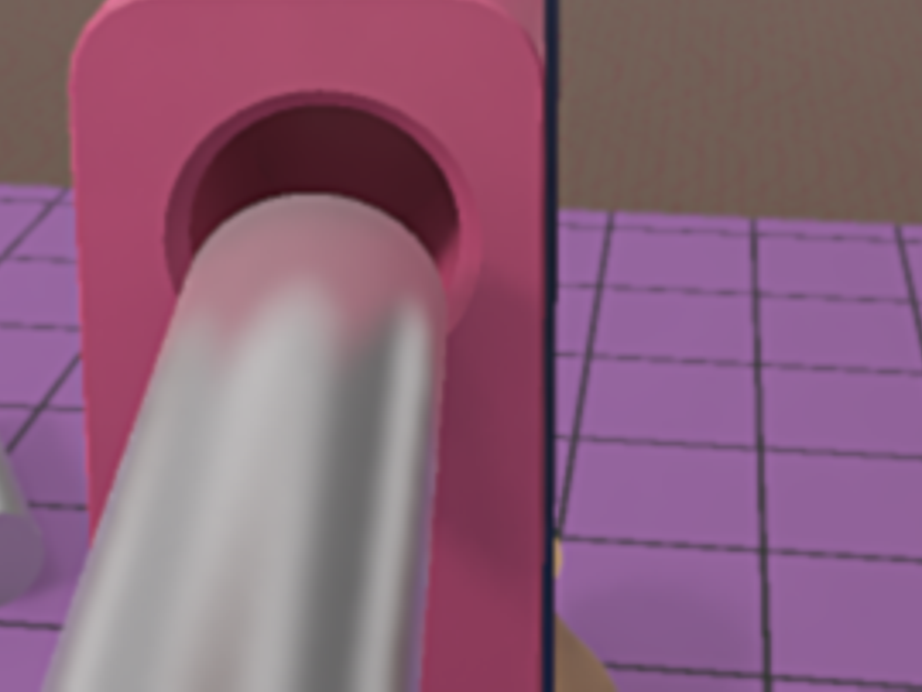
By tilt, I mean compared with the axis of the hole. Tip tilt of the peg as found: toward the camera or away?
As found, the tip is tilted 4° toward the camera.

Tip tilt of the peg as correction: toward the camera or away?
As correction, the tip should be tilted 4° away from the camera.

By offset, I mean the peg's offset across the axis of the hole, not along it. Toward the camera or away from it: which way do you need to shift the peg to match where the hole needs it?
Toward

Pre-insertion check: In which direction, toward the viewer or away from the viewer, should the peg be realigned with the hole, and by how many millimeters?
Toward the viewer, 4.0 mm

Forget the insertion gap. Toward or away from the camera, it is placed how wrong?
Too far away from the camera

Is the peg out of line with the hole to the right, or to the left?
right
